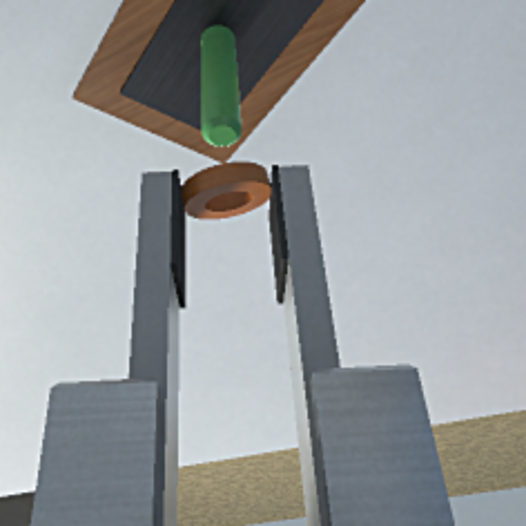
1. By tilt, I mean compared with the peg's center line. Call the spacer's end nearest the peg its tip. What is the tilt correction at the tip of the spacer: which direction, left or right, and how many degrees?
Right, 9.3°

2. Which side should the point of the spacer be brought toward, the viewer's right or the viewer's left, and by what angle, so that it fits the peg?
The viewer's right, 9.3°

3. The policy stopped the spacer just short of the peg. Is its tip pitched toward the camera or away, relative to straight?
Its tip is pitched toward the camera.
